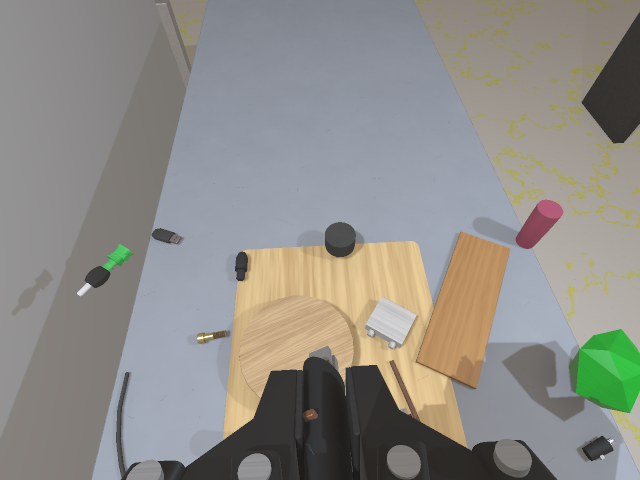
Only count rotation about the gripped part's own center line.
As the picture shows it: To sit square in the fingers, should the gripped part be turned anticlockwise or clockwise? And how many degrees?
clockwise, 24.6°
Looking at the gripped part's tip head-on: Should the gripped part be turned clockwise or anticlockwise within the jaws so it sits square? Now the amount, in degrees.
anticlockwise, 24.6°
